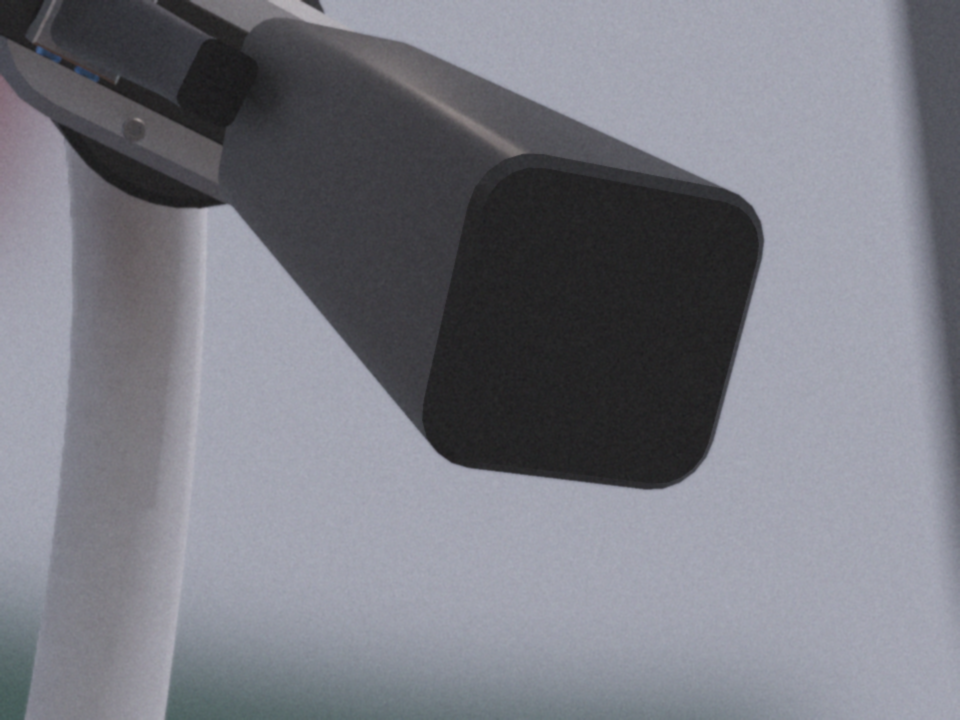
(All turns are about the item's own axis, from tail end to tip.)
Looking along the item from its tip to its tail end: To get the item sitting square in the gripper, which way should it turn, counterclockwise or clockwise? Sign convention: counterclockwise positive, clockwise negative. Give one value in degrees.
-16.3
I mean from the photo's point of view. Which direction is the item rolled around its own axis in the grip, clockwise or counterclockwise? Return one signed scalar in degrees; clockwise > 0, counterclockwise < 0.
-16.3
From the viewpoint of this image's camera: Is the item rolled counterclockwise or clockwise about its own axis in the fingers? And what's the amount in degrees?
16.3° counterclockwise
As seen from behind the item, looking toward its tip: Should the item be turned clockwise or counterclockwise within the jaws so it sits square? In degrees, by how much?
16.3° counterclockwise
